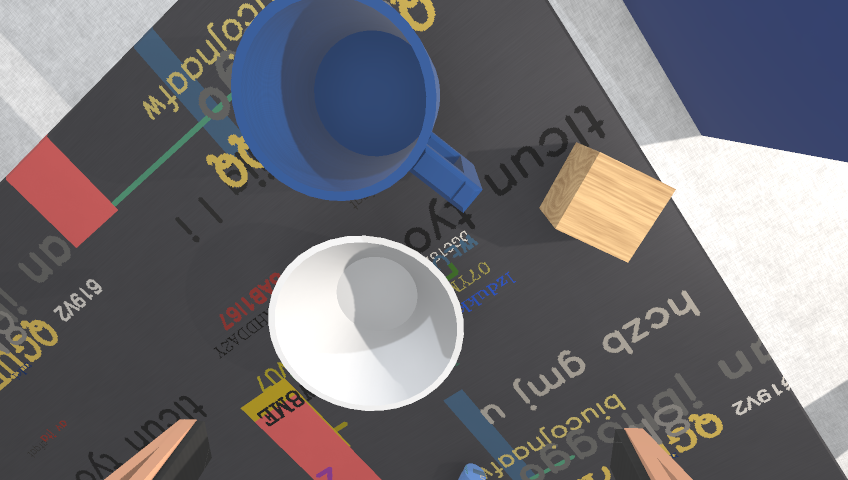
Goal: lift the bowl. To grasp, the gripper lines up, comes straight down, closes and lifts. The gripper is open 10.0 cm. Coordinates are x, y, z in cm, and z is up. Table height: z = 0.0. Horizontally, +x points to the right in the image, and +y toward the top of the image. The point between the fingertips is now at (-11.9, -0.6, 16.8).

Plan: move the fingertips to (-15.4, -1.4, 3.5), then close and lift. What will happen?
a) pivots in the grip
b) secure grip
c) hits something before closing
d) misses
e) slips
b

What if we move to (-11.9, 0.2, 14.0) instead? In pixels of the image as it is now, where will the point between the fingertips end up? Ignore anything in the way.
(413, 352)

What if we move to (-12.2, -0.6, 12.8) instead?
(408, 354)
